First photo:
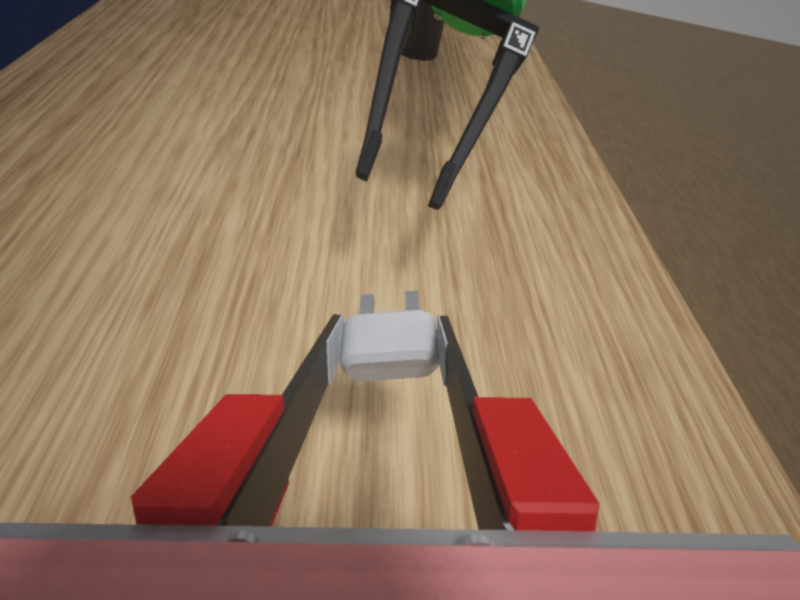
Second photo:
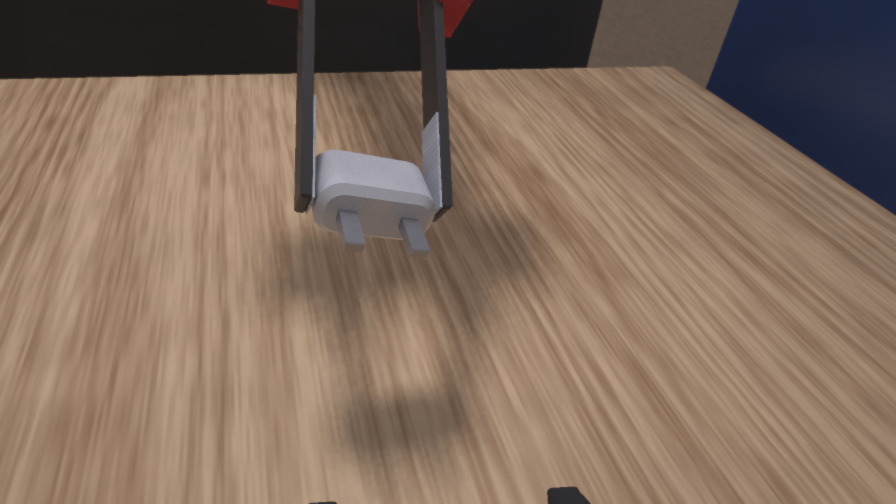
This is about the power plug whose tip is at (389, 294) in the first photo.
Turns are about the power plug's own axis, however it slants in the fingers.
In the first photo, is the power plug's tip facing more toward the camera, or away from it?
Away
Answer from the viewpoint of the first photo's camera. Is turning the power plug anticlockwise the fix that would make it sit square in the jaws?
No
